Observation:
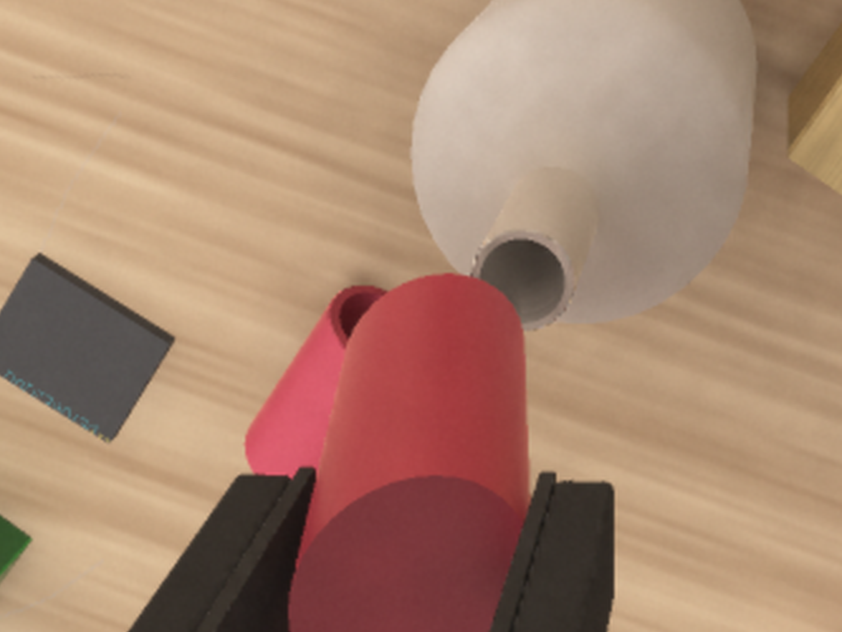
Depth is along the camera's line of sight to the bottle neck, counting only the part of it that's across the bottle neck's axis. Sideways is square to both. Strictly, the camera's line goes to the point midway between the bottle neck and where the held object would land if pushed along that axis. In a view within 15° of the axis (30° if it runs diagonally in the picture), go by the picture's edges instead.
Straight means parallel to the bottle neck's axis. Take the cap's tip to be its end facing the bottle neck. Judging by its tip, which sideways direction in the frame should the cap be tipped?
Right

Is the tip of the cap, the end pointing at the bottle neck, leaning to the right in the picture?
No

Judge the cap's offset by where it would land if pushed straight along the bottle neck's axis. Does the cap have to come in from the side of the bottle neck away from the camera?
Yes

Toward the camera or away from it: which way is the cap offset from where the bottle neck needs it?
Away

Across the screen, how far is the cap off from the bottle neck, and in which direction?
5.1 mm to the left
